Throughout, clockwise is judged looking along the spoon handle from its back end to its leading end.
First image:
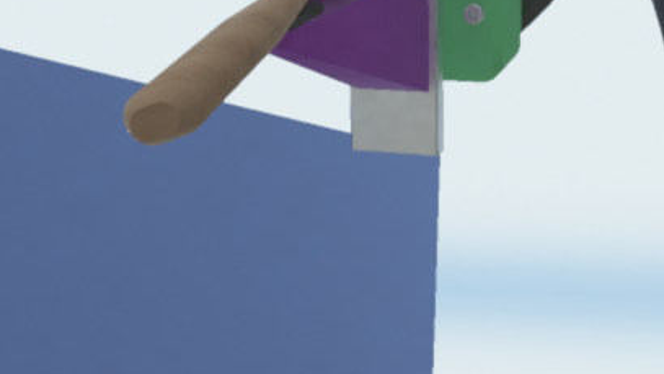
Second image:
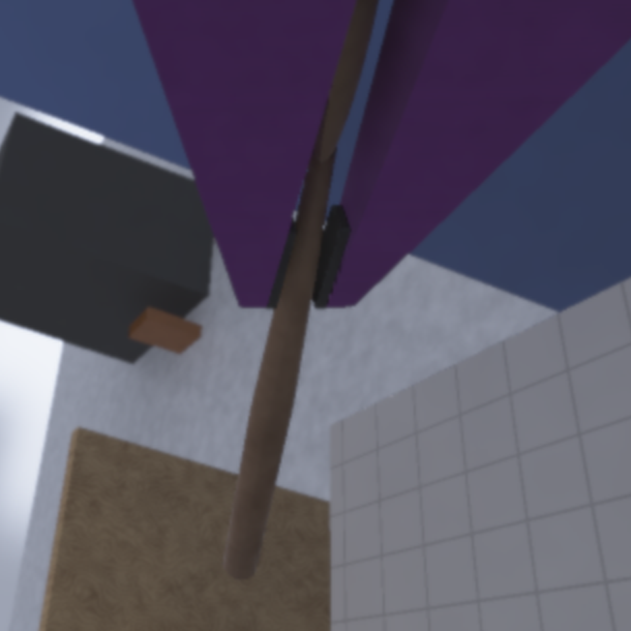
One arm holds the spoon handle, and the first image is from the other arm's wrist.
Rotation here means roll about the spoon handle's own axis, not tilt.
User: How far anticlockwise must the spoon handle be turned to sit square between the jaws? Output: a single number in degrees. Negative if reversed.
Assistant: +21
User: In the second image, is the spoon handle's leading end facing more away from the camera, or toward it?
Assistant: Away
